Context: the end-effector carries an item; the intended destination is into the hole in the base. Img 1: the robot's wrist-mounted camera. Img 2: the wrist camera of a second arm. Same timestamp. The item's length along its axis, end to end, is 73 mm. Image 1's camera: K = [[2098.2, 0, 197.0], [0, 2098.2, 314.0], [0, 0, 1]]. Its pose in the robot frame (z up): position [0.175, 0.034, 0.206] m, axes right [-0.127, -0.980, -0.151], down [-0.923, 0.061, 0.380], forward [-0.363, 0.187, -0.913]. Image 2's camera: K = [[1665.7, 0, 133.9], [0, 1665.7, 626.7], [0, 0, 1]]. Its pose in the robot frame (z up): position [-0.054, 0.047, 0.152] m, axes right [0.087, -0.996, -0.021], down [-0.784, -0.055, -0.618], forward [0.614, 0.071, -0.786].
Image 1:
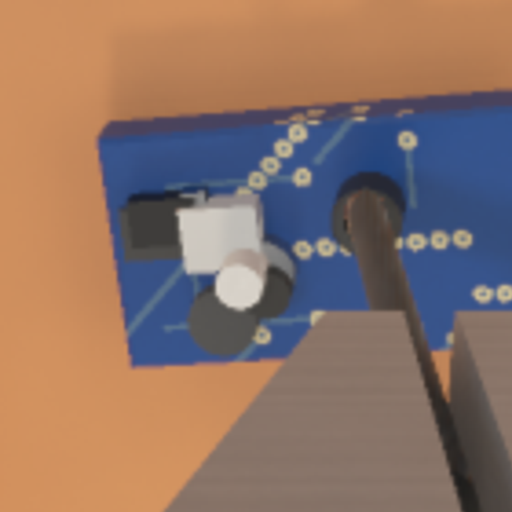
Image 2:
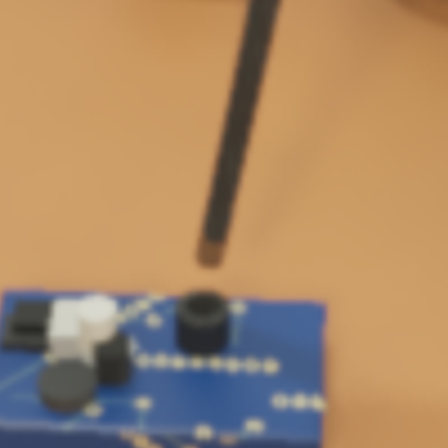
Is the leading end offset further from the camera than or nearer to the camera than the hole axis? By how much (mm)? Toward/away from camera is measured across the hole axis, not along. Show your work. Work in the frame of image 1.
Image 1: leading end at (364, 210), hole at (365, 224)
Image 2: leading end at (208, 260), hole at (202, 304)
Let g be the gap along the axis, d the offset away from image 1's camera, and s the offset to the right in image 1
s ≈ -0.4 mm
In image 1 it looks -1.3 mm out along the axis: 0.35 g + 0.94 d = -1.3
In image 2 it looks 5.3 mm out along the axis: 0.76 g - 0.61 d - 0.23 s = 5.3
Solving: g = 4.4 mm, d = -3.0 mm
Answer: Nearer, 3.0 mm
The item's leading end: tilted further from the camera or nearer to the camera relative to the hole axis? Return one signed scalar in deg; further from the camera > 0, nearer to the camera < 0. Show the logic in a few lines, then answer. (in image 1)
Leading end at (364, 210)
30 mm back along its center line: (392, 307)
If it were straight, that would be at (336, 332)
The difference has a component of 34.6 px nearer to the camera
At about 11.23 px/mm, that's 34.6 / 11.23 = 3.1 mm
Its rear end leans asin(3.1 / 30) = 6° that way, so its leading end points further from the camera
Answer: 6
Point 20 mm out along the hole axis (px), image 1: (348, 301)
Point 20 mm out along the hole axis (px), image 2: (204, 171)
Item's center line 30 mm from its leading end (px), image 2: (256, 41)
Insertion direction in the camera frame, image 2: [0.02, 0.62, 0.79]
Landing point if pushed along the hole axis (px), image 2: (208, 288)
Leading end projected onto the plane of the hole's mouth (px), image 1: (368, 194)
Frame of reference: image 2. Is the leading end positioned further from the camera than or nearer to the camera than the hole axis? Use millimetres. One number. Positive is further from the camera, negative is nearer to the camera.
3.0
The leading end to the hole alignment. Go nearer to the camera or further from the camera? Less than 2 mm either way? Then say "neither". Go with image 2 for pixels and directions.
Nearer
